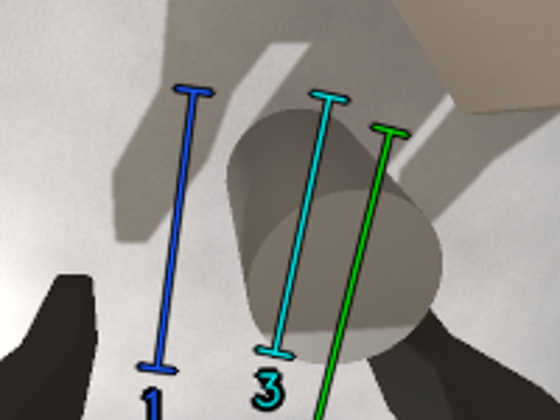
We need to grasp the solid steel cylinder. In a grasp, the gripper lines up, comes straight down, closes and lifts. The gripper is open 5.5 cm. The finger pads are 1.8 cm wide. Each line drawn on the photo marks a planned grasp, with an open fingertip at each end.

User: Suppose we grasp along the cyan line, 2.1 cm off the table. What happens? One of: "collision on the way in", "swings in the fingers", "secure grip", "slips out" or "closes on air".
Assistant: secure grip
